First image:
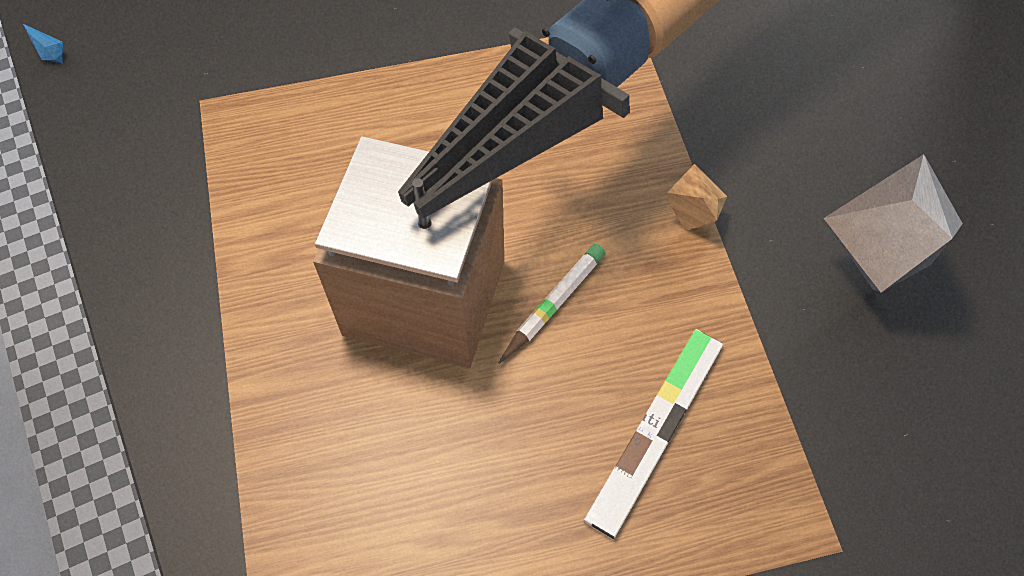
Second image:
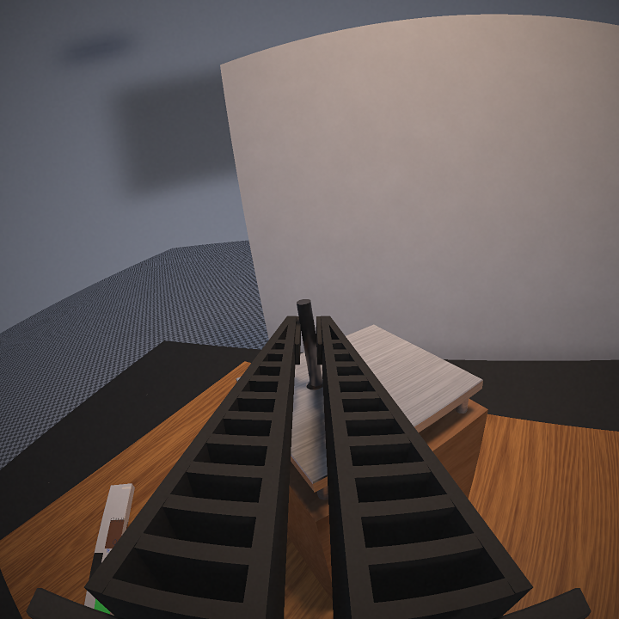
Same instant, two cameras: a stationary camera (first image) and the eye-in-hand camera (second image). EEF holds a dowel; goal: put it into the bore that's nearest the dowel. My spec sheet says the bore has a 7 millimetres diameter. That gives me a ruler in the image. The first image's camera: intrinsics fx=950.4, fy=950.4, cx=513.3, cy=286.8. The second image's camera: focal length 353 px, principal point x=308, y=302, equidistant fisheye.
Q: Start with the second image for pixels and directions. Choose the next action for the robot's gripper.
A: Move the dowel 0.7 mm left. Then guide it straight in.
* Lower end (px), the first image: x=423, y=220
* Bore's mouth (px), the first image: x=424, y=222
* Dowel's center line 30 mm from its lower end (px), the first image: x=418, y=189
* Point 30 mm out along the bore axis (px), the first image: x=419, y=192
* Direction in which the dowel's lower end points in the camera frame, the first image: [0.00, 0.47, 0.88]
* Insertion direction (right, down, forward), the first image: [0.00, 0.47, 0.89]
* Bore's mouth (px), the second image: x=315, y=384
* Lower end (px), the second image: x=316, y=382
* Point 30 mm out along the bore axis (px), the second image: x=304, y=320
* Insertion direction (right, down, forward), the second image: [0.14, 0.92, 0.36]
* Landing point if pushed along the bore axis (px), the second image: x=316, y=384
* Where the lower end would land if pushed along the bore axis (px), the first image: x=424, y=222
